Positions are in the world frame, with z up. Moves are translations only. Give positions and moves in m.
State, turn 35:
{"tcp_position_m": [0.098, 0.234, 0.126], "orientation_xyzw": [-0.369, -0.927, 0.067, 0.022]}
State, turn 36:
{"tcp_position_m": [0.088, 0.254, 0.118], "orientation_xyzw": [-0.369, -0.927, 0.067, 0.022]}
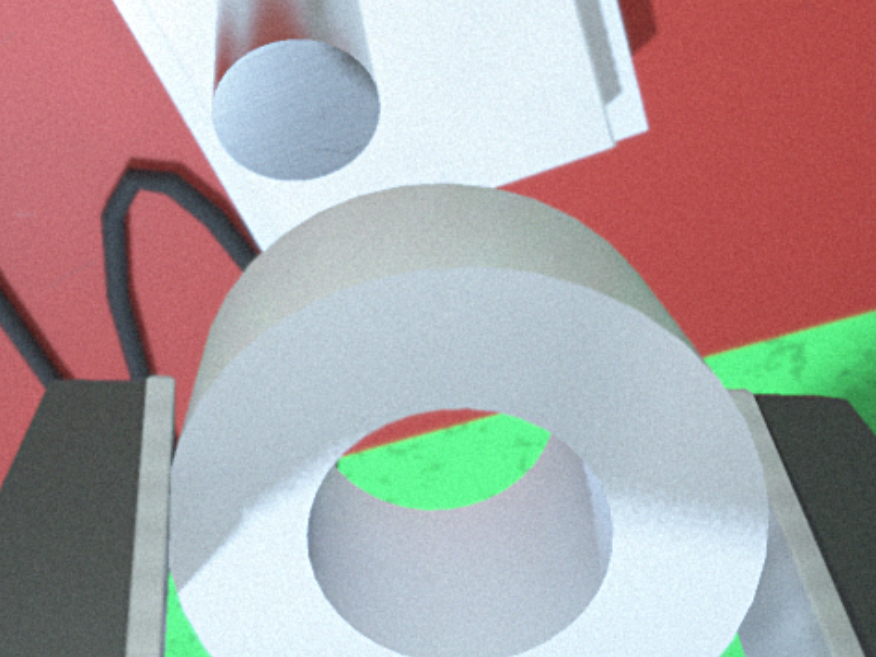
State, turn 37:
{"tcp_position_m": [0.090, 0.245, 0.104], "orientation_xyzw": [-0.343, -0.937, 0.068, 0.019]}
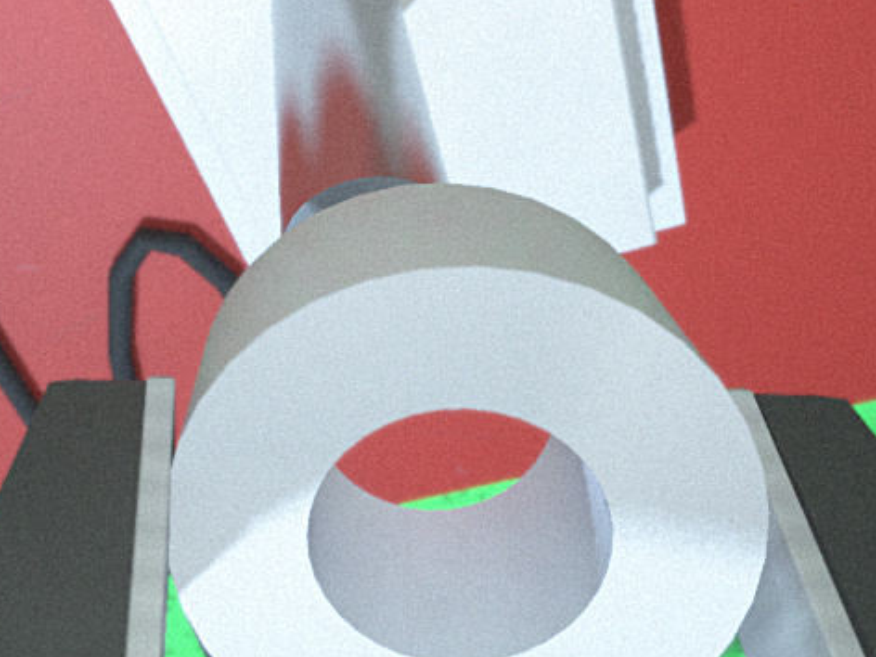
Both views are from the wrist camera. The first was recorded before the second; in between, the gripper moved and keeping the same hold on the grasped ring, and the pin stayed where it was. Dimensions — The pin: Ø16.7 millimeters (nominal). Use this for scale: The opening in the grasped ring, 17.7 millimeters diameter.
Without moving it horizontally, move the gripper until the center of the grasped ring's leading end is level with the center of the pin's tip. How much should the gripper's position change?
[0.000, 0.000, -0.021]
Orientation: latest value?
[-0.343, -0.937, 0.068, 0.019]
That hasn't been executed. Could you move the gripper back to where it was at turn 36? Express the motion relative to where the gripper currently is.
[-0.002, 0.009, 0.014]
